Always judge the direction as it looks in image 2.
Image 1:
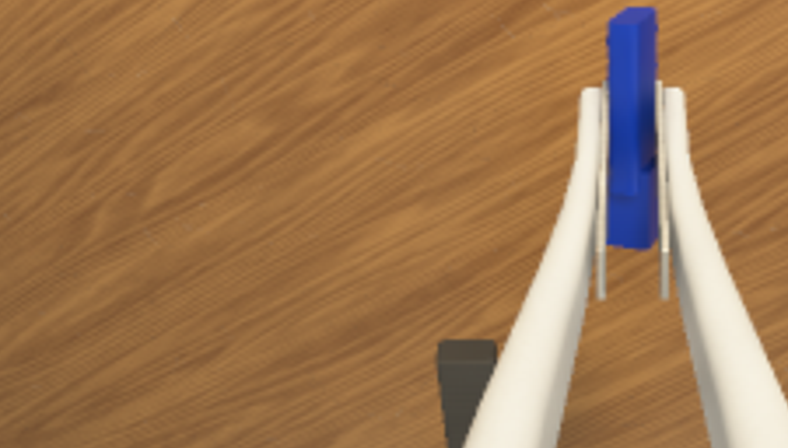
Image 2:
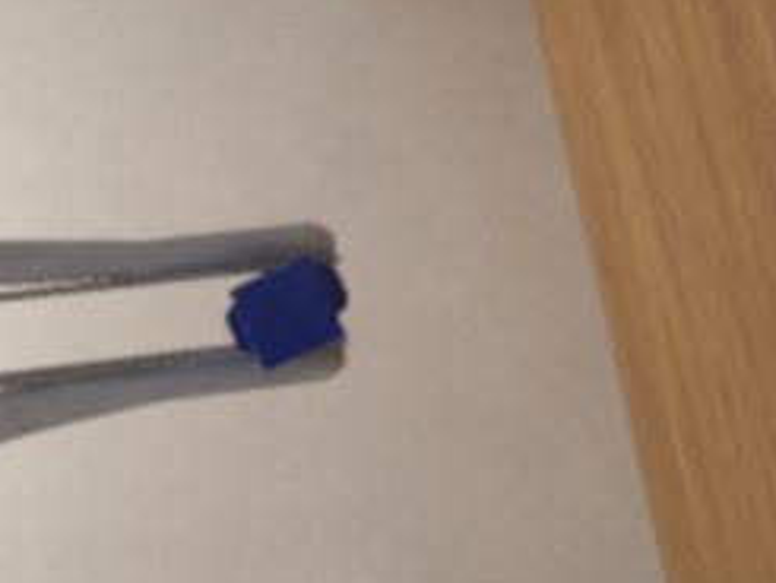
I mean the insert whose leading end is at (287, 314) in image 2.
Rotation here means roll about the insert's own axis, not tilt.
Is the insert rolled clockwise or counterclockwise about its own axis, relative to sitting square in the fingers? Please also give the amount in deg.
counterclockwise, 19 degrees
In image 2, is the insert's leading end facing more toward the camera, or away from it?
toward
